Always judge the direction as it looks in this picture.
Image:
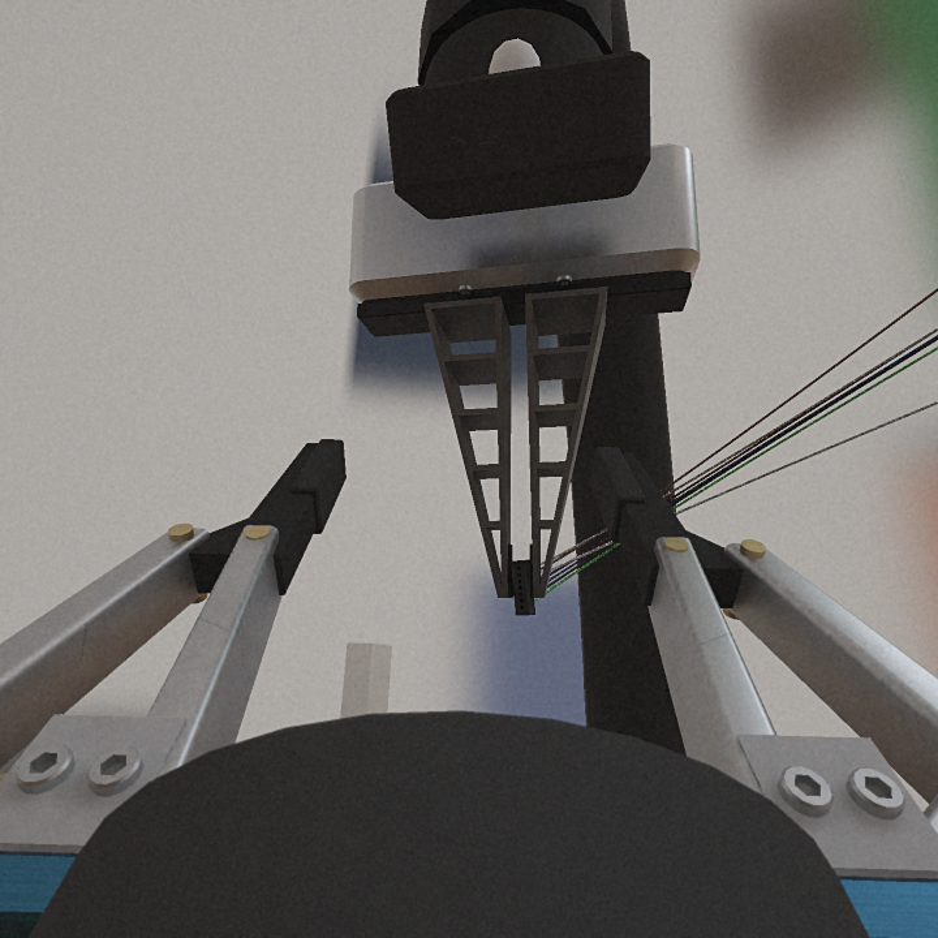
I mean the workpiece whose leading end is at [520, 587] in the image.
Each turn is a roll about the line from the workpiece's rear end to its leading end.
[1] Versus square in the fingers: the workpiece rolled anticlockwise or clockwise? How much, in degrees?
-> Anticlockwise, 4 deg

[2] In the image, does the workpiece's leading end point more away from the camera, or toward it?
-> Toward
